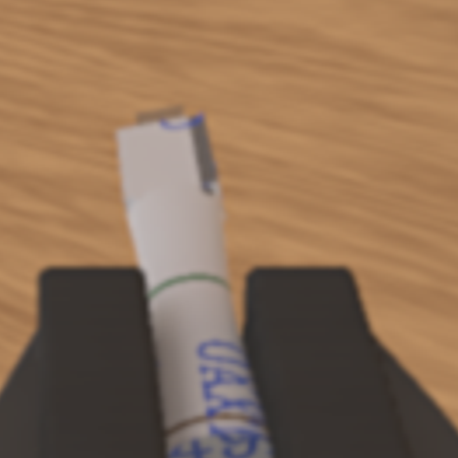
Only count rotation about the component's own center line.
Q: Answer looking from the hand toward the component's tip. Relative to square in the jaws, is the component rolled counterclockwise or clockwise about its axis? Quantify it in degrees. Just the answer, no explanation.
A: counterclockwise, 11.7°
